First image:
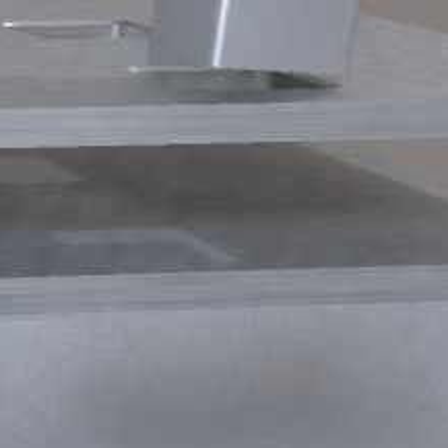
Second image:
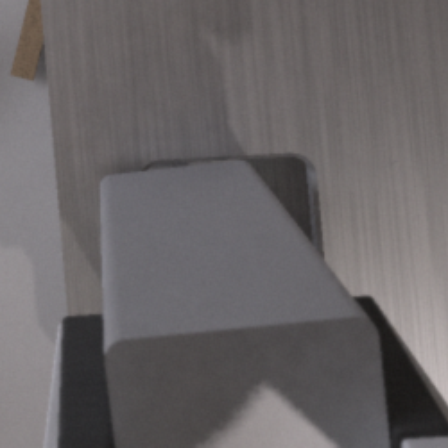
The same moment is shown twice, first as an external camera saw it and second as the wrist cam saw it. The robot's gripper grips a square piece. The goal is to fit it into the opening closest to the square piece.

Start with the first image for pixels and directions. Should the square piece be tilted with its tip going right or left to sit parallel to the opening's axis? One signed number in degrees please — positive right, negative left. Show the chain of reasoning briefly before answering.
Tip at (244, 69)
10 mm back along its center line: (251, 20)
If it were straight, that would be at (250, 20)
The difference has a component of 1.2 px right
At about 5.0 px/mm, that's 1.2 / 5.0 = 0.2 mm
Its rear end leans asin(0.2 / 10) = 1° that way, so its tip points left
=> 1
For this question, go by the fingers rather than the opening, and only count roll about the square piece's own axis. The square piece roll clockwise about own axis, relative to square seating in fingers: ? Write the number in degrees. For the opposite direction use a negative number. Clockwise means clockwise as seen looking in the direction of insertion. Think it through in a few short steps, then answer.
Across its tip, its midline runs from (174, 64) to (313, 73)
Square in the fingers, that would run from (173, 64) to (314, 73)
So it's rolled about 2° counterclockwise
=> -2
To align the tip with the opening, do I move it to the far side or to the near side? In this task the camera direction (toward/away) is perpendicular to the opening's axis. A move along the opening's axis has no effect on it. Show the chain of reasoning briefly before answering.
The first image: tip at (244, 69), opening at (229, 76)
The second image: tip at (183, 242), opening at (231, 243)
Let g be the gap along the axis, d the offset away from the first image's camera, and s the offset to the right in the first image
s ≈ 2.8 mm
In the first image it looks 1.7 mm out along the axis: 0.99 g + 0.13 d = 1.7
In the second image it looks -9.5 mm across the axis (right is positive): 0.85 d - 0.53 s = -9.5
Solving: g = 3.0 mm, d = -9.4 mm
=> far side
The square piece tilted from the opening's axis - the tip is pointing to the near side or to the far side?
near side
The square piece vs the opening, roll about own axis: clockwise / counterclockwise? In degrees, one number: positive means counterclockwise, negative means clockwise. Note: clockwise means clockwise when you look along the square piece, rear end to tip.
2
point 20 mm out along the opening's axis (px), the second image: (237, 275)
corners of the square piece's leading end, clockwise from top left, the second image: (98, 176), (252, 159), (269, 308), (116, 323)
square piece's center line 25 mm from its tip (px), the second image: (200, 293)
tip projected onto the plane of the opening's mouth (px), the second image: (183, 238)
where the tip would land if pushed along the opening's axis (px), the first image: (242, 83)
